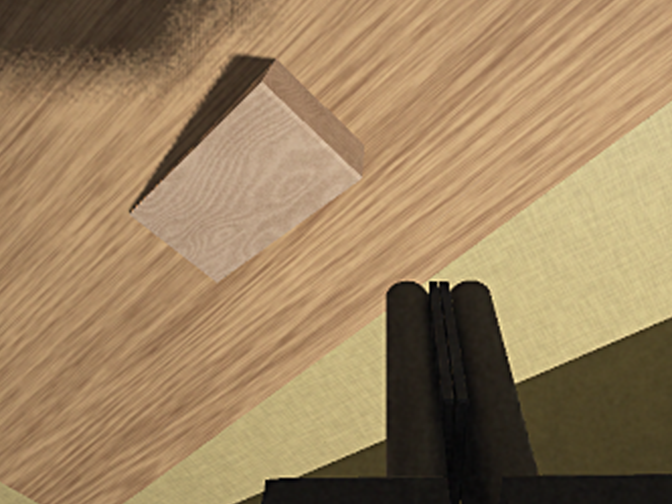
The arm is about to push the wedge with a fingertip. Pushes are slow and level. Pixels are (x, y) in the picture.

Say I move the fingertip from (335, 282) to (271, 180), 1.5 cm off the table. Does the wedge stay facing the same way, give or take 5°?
Yes.
